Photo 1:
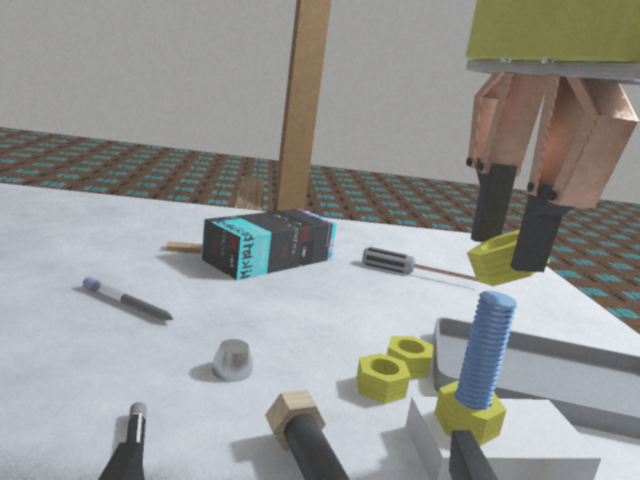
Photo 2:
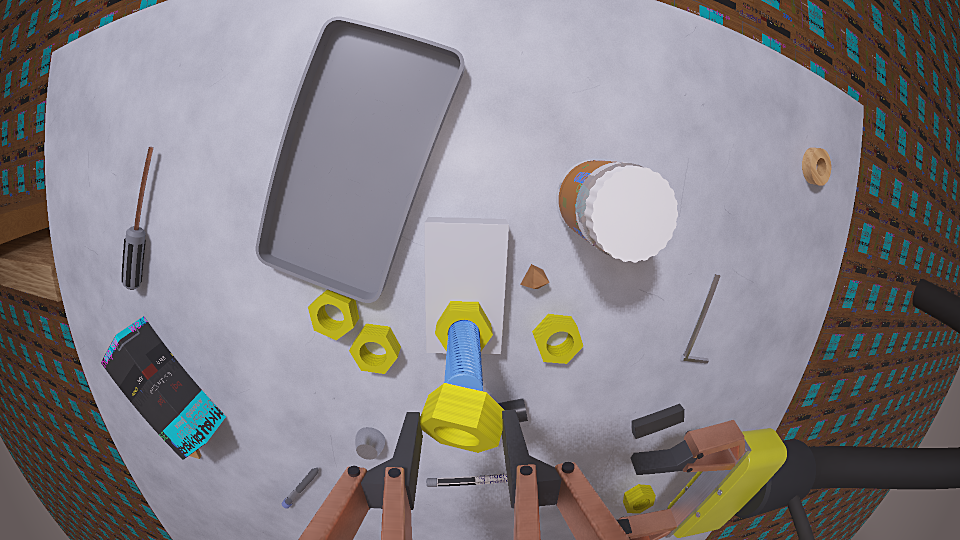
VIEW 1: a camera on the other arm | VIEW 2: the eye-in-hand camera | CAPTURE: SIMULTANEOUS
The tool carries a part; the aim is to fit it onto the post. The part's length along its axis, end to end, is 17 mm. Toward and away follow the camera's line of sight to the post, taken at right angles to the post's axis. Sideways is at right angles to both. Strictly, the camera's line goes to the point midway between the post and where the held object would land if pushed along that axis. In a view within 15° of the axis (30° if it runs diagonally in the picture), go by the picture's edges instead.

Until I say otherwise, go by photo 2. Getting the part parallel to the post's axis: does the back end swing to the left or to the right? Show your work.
Leading end at (467, 403)
10 mm back along its center line: (461, 422)
If it were straight, that would be at (467, 417)
The difference has a component of 6.2 px to the left
At about 2.29 px/mm, that's 6.2 / 2.29 = 2.7 mm
Its back end leans asin(2.7 / 10) = 16° that way, so its leading end points to the right
Answer: right
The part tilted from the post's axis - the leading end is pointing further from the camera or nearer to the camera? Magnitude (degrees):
nearer, 28°
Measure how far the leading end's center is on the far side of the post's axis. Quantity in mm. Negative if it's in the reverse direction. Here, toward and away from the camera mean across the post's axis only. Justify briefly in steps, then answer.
Photo 2: leading end at (467, 403), post at (463, 390)
Photo 1: leading end at (512, 272), post at (498, 297)
Let g be the gap along the axis, d the offset away from photo 2's camera, and s the offset to the right in photo 2
s ≈ 1.6 mm
In photo 2 it looks 6.0 mm out along the axis: 0.58 g + 0.82 d - 0.01 s = 6.0
In photo 1 it looks 14.3 mm out along the axis: 0.94 g - 0.18 d - 0.28 s = 14.3
Solving: g = 15.1 mm, d = -3.3 mm
Answer: -3.3
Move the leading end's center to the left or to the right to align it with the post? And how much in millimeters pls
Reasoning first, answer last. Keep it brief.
Leading end at (467, 403), post at (463, 390)
Gap along the axis ≈ 15.0 mm
Pushed straight on, it lands at (466, 384)
Its miss has a component of 3.2 px to the right
Scale that way ≈ 2.04 px/mm
Offset = 3.2 / 2.04 = 1.6 mm
Answer: left, 1.6 mm
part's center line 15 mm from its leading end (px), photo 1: (502, 245)
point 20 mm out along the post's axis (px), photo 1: (507, 261)
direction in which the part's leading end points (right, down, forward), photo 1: [0.37, 0.92, 0.10]
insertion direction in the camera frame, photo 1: [-0.14, 0.94, 0.30]
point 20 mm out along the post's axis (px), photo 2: (463, 415)
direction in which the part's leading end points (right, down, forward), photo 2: [0.24, -0.70, 0.68]
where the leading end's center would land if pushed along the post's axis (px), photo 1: (505, 299)
